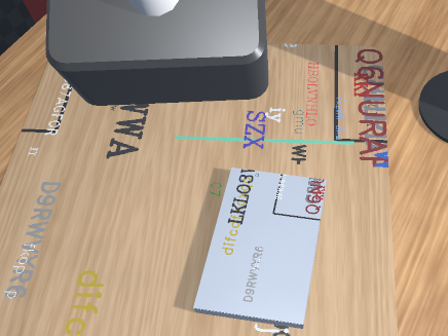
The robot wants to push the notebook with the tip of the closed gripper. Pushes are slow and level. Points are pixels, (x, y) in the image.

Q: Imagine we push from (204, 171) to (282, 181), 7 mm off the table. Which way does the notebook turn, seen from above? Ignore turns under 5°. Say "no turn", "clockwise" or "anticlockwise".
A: clockwise
